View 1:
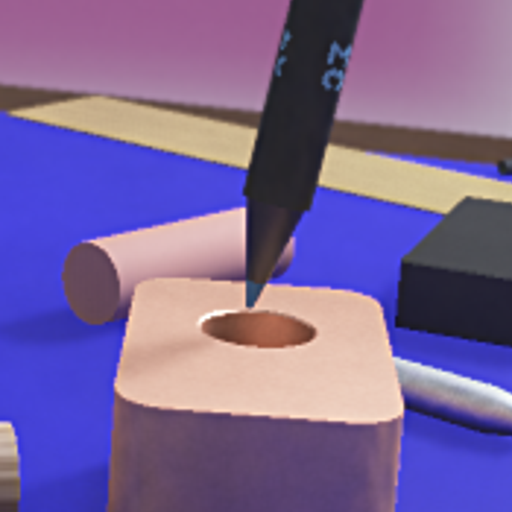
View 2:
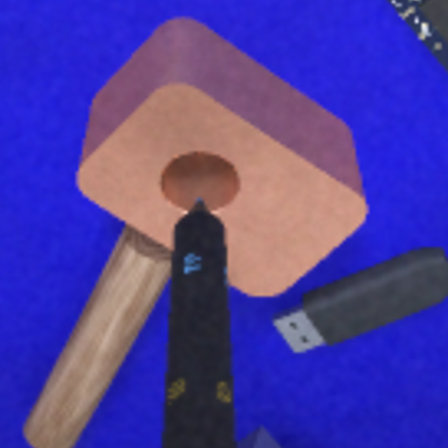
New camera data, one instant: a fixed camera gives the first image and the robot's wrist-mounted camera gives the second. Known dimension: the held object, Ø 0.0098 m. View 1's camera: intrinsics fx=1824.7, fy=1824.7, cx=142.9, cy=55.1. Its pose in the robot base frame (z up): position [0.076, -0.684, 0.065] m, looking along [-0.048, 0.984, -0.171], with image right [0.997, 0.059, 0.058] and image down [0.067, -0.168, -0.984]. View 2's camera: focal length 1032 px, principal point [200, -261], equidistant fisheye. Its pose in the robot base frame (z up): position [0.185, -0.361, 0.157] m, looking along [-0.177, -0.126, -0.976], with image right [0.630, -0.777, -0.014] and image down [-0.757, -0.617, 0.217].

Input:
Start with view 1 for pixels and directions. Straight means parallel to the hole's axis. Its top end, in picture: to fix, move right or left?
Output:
left
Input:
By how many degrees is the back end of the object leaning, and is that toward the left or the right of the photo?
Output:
10°, toward the right.
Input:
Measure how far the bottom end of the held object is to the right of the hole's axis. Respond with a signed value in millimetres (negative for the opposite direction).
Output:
-1.3
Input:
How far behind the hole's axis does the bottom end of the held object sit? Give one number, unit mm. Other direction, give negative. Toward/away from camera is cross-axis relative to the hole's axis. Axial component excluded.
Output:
-1.1
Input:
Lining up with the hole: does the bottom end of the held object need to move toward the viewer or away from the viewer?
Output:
Away
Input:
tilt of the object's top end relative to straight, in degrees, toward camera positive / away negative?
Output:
-8°
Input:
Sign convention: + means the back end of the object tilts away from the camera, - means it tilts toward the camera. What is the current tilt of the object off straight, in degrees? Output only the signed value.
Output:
+8
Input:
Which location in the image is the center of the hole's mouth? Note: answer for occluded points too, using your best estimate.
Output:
[257, 327]
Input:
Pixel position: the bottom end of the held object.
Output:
[249, 308]
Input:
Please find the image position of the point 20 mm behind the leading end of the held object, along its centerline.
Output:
[284, 167]
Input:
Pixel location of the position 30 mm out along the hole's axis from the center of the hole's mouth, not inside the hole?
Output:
[272, 116]
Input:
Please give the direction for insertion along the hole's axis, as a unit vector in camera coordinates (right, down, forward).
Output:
[-0.06, 0.98, 0.17]
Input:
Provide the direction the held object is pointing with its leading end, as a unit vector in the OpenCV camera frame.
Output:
[-0.24, 0.97, 0.05]
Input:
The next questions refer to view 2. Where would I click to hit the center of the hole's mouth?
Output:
[199, 184]
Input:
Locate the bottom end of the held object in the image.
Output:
[199, 200]
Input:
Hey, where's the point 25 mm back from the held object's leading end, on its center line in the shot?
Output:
[199, 258]
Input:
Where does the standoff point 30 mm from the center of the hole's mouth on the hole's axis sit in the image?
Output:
[197, 282]
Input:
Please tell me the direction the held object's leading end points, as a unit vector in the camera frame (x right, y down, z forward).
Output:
[0.00, 0.00, 1.00]
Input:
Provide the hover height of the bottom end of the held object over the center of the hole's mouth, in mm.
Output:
3.1
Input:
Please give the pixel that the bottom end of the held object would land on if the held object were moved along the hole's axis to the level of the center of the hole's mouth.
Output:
[199, 191]
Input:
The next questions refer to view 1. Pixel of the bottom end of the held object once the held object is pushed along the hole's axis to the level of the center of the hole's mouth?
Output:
[247, 329]
